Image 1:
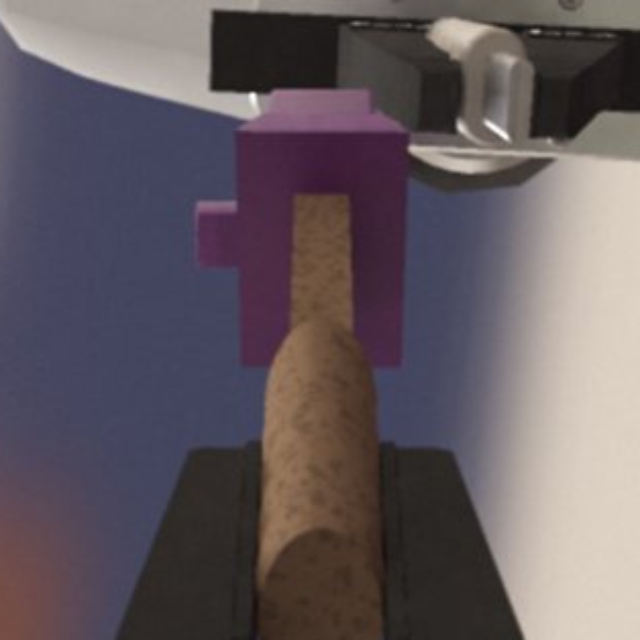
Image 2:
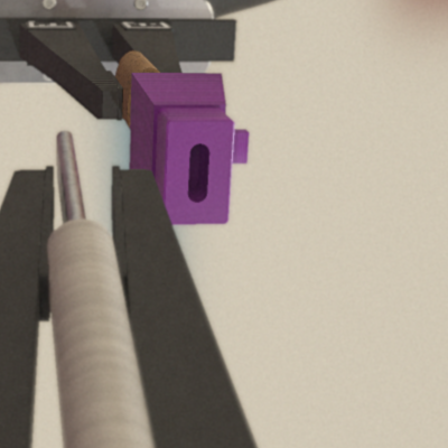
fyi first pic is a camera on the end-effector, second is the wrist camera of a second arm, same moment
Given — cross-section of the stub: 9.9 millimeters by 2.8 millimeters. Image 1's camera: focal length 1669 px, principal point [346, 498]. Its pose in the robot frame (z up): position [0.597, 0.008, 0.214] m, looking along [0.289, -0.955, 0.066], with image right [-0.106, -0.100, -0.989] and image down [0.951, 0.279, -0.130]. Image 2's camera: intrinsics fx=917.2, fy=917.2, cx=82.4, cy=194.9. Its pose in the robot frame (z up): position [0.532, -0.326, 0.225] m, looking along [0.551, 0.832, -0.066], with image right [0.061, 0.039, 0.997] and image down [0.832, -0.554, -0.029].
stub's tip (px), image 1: [520, 101]
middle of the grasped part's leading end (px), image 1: [322, 166]
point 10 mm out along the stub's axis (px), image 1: [531, 107]
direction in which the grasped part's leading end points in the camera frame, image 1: [-0.01, -0.55, 0.84]
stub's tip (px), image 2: [64, 157]
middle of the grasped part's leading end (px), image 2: [198, 173]
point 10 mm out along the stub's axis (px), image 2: [60, 127]
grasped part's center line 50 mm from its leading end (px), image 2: [153, 114]
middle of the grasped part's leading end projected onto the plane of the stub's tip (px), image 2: [205, 192]
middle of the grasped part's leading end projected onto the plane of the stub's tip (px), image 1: [321, 161]
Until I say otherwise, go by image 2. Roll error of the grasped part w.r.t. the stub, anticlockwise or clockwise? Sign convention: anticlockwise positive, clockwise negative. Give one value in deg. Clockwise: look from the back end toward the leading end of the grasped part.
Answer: 2
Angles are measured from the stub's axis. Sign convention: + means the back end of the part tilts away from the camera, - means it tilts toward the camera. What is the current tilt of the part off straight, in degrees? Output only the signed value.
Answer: +16
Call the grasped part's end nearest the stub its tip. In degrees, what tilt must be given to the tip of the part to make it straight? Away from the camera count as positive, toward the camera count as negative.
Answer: +16°
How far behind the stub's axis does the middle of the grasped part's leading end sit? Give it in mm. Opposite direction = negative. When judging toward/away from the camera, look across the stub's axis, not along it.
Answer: 14
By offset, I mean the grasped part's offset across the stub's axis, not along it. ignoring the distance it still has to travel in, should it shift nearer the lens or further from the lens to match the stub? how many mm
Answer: nearer the lens, 14 mm
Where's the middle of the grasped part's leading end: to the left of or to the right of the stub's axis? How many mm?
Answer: right, 21 mm
